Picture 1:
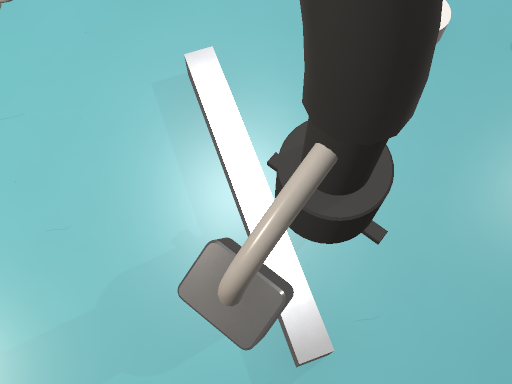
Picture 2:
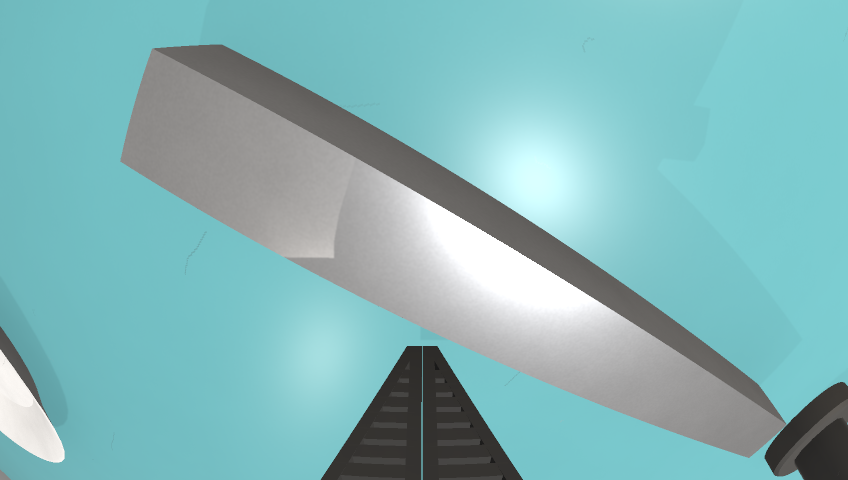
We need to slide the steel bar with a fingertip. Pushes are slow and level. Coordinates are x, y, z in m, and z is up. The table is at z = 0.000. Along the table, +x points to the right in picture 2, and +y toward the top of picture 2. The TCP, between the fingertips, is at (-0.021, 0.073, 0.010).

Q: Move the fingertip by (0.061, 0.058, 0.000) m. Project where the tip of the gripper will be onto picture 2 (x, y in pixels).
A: (650, 190)

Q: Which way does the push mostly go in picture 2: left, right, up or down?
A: right

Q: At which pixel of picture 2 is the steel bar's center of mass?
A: (609, 339)

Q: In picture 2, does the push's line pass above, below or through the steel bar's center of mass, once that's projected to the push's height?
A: Above it

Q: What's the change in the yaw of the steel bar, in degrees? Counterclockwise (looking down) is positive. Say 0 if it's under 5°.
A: -27
